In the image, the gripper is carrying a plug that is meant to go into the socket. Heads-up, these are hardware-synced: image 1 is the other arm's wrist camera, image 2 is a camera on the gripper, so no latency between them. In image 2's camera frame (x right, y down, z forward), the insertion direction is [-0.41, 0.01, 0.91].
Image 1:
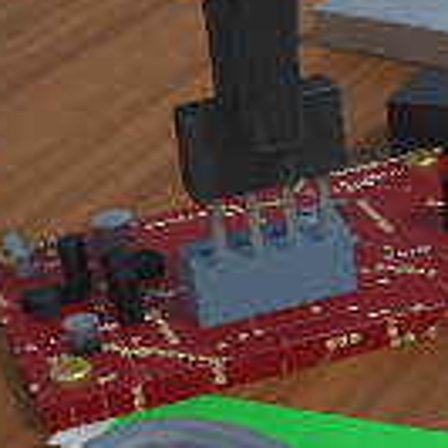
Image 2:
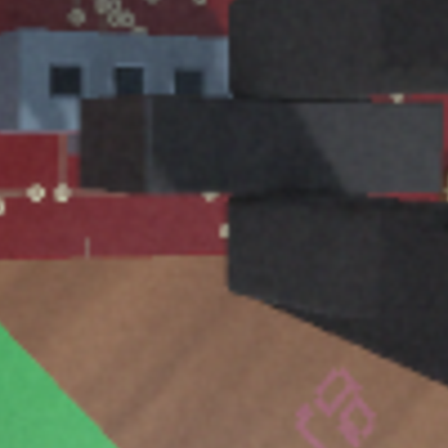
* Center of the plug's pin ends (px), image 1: (273, 238)
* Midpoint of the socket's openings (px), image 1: (263, 236)
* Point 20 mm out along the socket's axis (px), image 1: (245, 101)
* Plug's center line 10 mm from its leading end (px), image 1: (265, 170)
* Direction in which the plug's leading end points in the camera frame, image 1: [0.09, 0.92, 0.38]
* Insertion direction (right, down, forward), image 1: [0.09, 0.92, 0.38]
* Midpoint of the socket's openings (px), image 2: (160, 83)
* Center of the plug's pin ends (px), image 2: (170, 144)
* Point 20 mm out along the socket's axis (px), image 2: (284, 69)
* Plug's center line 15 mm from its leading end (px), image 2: (261, 145)
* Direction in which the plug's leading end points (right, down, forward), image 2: [-0.41, 0.00, 0.91]
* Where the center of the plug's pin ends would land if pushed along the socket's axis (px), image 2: (162, 144)
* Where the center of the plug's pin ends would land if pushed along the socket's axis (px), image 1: (275, 249)

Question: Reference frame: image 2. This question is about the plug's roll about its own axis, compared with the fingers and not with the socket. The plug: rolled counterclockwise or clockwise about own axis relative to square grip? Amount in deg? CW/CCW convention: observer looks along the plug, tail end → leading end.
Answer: 0°

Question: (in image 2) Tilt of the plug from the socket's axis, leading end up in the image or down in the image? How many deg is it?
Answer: 0°

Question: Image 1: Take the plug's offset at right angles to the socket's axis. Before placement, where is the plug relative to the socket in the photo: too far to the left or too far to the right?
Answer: It's too far to the right.

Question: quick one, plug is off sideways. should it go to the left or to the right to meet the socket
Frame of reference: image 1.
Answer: to the left
